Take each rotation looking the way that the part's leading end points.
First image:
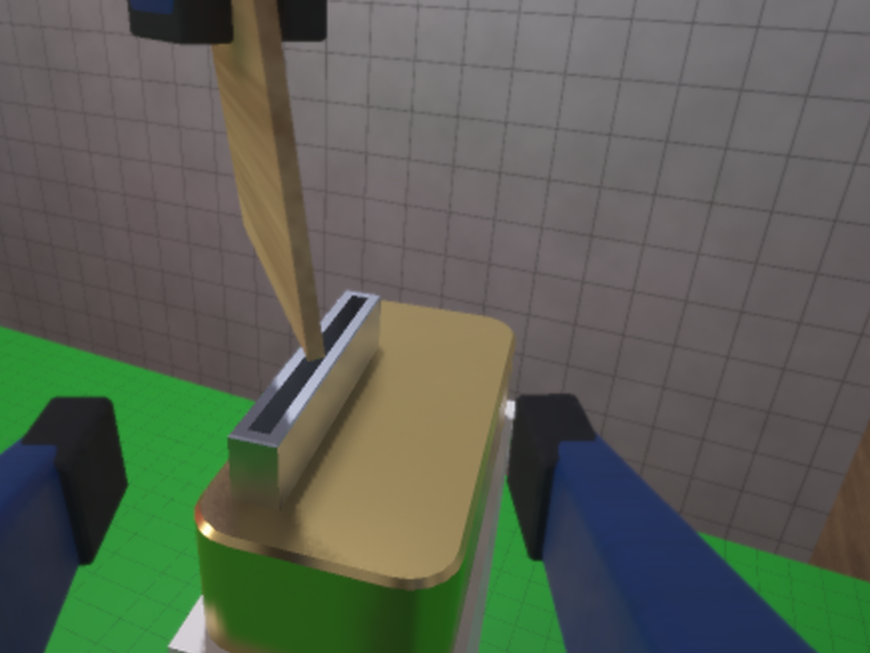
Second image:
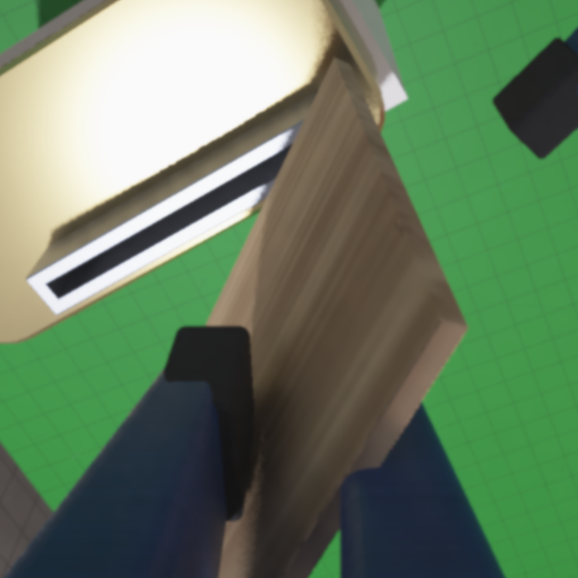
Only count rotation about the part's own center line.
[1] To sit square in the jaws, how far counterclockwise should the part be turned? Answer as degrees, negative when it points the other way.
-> +26.3
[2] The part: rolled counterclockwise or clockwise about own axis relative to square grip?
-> clockwise
